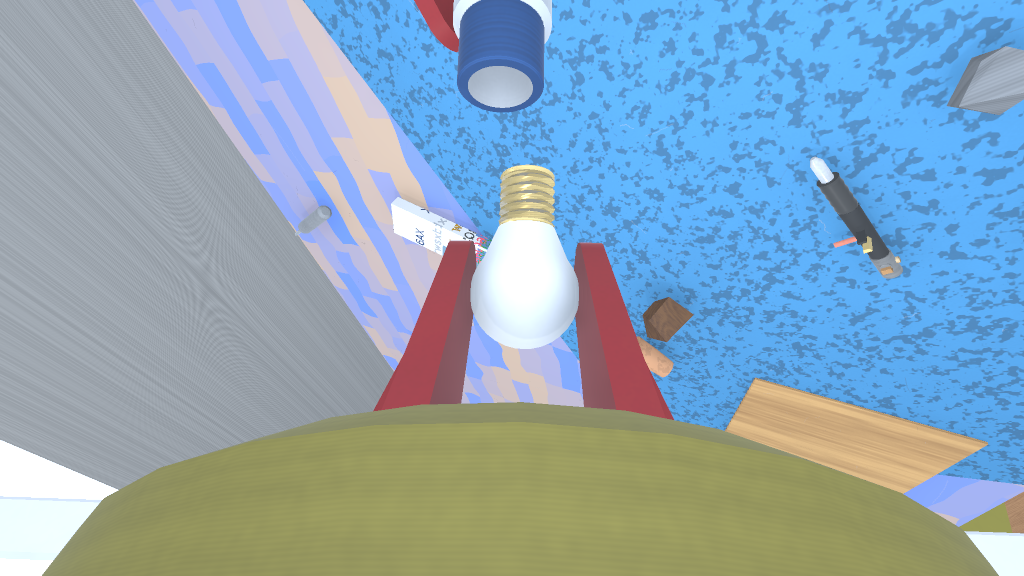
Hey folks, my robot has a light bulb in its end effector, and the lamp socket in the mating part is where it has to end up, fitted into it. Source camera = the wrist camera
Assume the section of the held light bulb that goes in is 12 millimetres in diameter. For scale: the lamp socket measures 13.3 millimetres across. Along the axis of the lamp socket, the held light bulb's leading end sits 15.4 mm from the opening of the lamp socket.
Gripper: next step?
Shift the light bulb 6.2 mm left and 7.7 mm towards the camera. Then push it straight in.
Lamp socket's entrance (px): [500, 88]
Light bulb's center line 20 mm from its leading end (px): [525, 266]
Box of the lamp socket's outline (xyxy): [468, 65, 532, 107]
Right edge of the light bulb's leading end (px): [554, 177]
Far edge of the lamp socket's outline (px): [501, 107]
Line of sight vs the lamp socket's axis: 55°
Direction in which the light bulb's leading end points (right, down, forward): [0.03, -0.99, 0.17]
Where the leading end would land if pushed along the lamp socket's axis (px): [529, 111]
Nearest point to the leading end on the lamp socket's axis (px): [498, 158]
